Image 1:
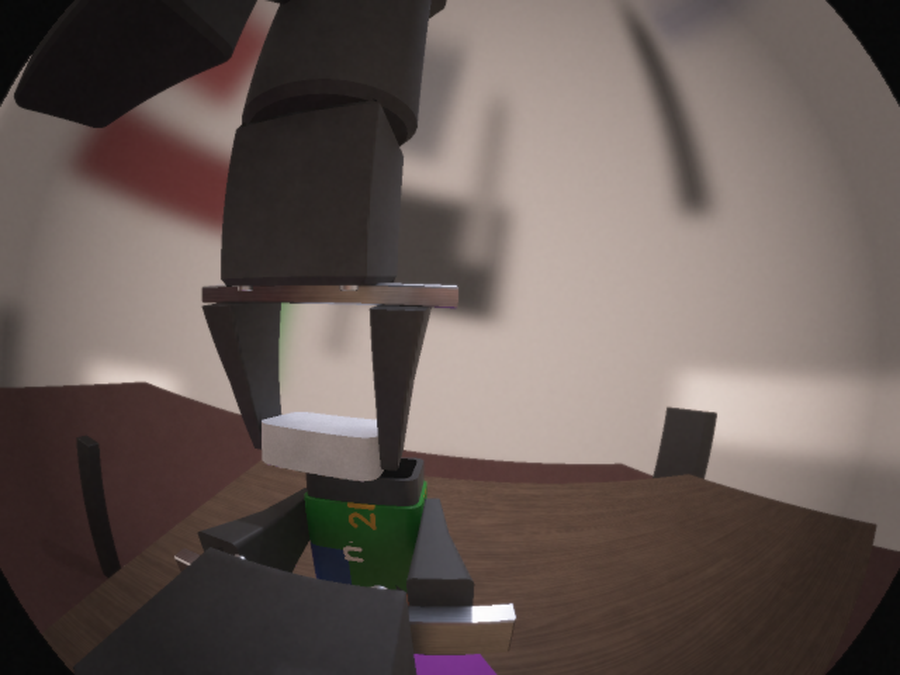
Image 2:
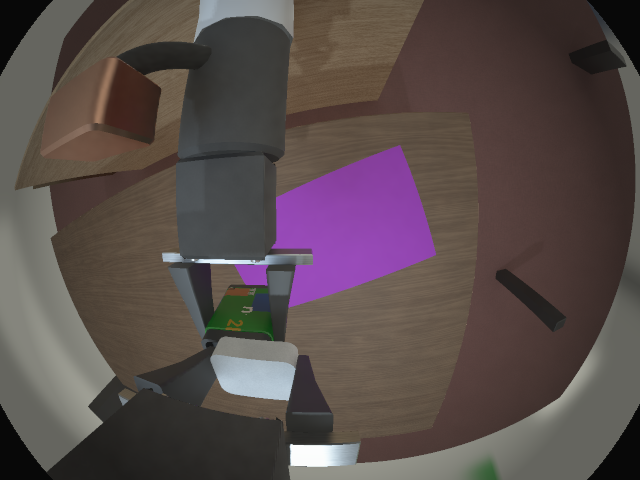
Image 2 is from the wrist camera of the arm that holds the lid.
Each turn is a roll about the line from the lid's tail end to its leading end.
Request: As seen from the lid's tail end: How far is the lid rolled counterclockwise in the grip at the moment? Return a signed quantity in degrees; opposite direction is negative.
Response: 0
